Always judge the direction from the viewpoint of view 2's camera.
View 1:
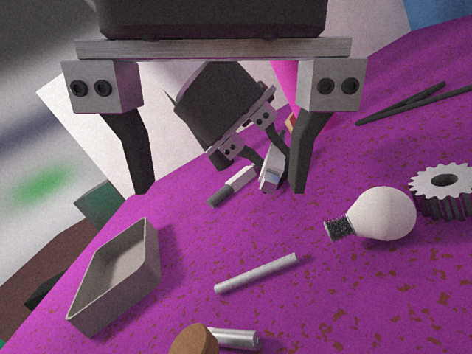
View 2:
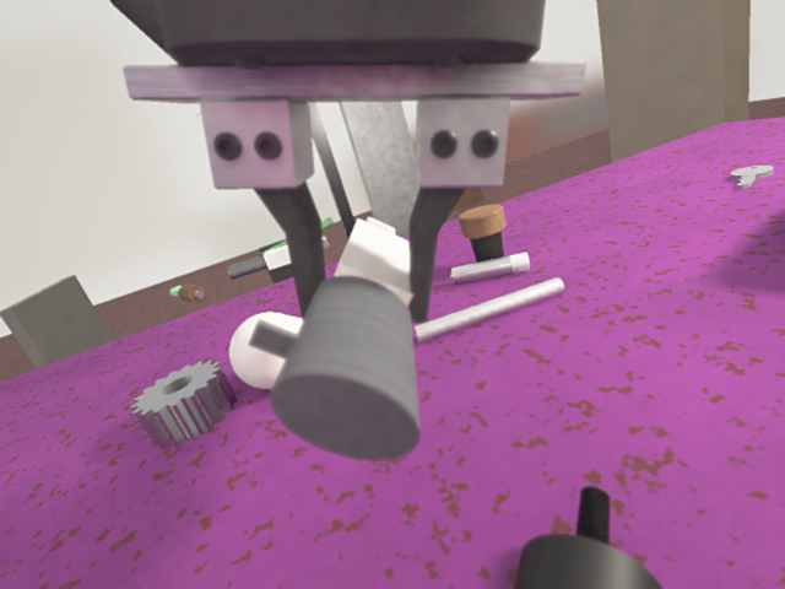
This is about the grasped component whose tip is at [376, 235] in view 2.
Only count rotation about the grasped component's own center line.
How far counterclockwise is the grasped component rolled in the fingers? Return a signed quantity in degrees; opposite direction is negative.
-25
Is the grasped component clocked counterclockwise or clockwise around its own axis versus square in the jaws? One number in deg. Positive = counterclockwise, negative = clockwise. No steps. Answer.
-25
